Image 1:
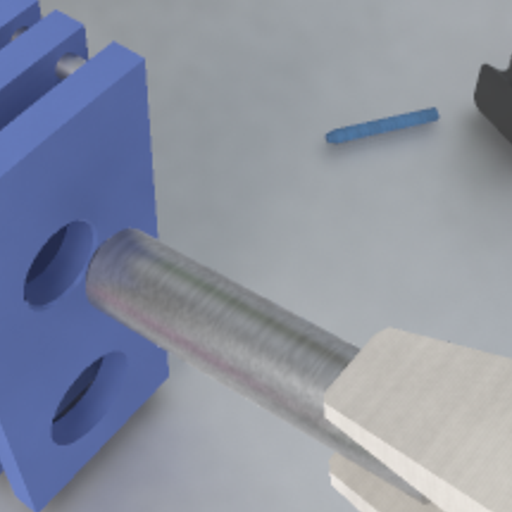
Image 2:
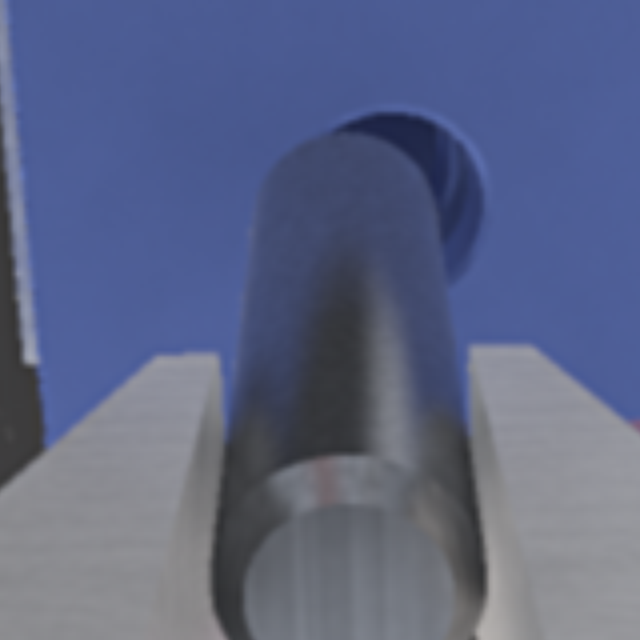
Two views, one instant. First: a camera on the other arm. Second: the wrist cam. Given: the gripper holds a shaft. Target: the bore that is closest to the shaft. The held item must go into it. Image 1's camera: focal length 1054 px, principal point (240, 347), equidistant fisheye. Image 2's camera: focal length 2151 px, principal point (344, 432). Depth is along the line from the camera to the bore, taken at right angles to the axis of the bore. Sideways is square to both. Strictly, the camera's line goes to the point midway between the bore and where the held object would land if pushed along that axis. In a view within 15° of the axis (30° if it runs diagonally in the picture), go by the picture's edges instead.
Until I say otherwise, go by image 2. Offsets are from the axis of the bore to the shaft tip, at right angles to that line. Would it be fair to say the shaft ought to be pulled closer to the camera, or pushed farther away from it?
pushed

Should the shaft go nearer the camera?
No

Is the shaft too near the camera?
Yes

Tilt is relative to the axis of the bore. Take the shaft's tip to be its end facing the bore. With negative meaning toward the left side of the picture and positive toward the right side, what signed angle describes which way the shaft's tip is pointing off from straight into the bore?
+8°

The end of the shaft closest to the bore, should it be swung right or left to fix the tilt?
It should be swung left.

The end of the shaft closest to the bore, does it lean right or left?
It leans right.

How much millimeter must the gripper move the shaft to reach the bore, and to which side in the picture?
3 mm to the right

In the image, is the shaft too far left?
Yes
